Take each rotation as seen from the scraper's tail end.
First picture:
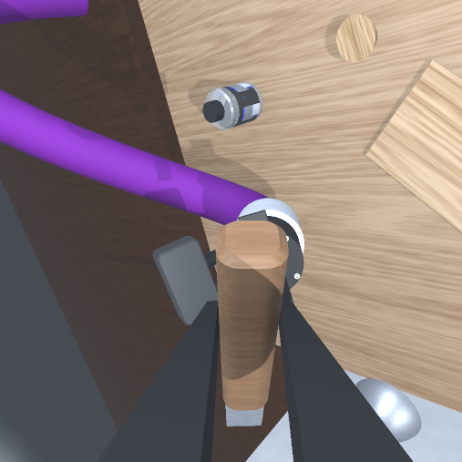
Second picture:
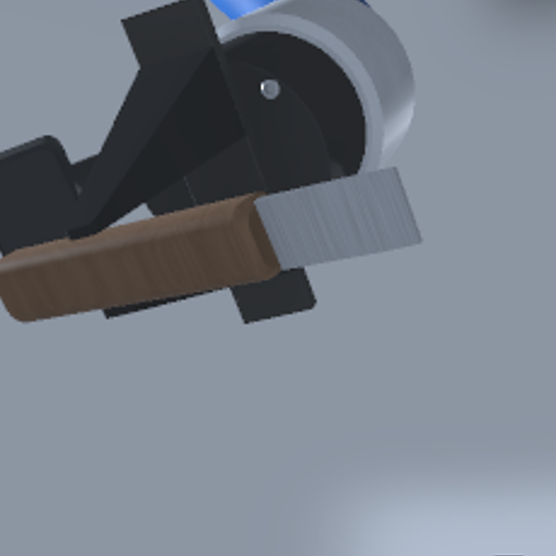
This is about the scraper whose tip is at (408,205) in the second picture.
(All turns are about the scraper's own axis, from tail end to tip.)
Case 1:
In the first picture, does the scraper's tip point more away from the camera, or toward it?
away
